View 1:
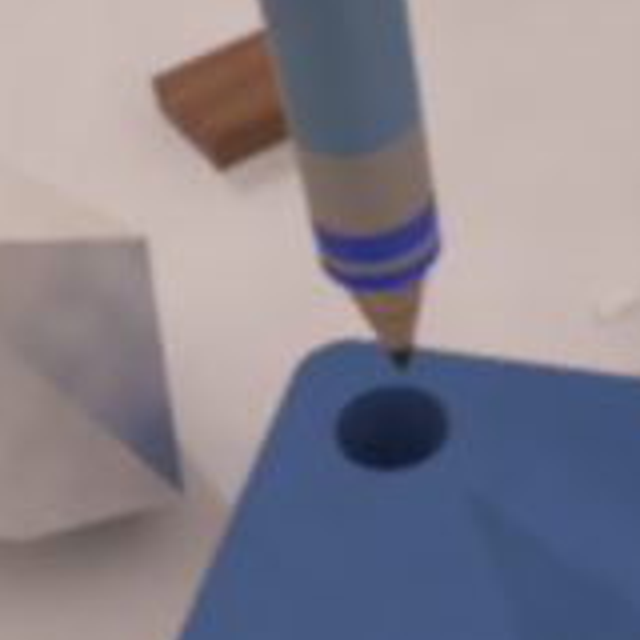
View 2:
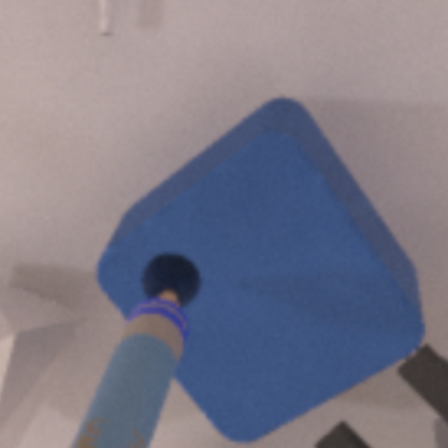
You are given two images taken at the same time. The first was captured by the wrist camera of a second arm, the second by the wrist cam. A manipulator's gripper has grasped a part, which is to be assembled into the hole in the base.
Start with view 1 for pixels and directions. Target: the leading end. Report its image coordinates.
(402, 365)

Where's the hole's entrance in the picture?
(391, 427)

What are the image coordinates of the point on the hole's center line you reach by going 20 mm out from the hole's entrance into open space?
(375, 305)

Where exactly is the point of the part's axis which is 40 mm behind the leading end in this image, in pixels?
(345, 64)

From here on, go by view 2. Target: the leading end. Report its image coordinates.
(171, 292)

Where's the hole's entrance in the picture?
(170, 281)

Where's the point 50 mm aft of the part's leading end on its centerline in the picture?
(129, 399)

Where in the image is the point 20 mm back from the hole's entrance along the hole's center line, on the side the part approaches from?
(158, 314)

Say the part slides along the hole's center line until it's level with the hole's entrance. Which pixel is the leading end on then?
(177, 275)

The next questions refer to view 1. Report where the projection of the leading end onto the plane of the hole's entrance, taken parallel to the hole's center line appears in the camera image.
(410, 428)

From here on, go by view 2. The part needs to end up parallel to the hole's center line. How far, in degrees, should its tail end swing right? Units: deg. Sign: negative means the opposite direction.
+1

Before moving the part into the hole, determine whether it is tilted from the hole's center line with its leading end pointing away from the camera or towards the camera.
towards

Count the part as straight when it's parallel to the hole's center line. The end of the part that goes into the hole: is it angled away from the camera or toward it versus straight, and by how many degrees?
Toward the camera, 3°

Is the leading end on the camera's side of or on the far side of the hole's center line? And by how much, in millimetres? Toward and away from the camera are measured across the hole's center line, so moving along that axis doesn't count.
camera's side, 2.2 mm

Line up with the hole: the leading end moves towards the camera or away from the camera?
away

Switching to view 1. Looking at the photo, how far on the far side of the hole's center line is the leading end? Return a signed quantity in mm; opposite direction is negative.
-0.6
